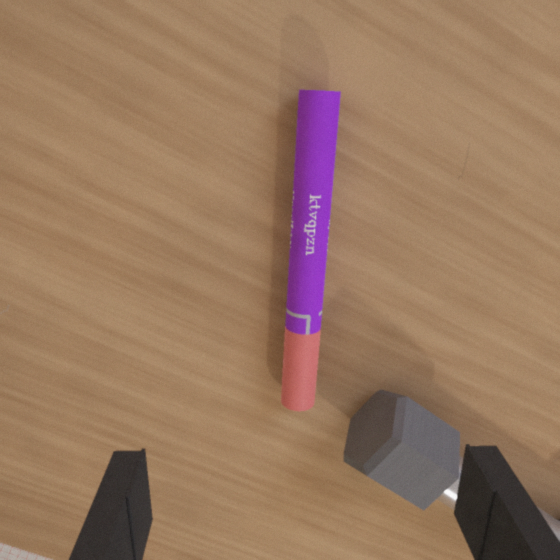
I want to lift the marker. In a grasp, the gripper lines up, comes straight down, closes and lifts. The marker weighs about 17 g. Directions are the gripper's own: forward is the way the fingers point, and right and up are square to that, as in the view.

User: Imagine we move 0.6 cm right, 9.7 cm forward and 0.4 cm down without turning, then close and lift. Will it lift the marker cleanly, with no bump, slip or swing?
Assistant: No.

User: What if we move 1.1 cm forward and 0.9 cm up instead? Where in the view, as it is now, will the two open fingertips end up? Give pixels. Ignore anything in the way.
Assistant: (155, 421) and (448, 418)

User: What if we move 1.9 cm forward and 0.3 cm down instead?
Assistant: (165, 443) and (432, 439)
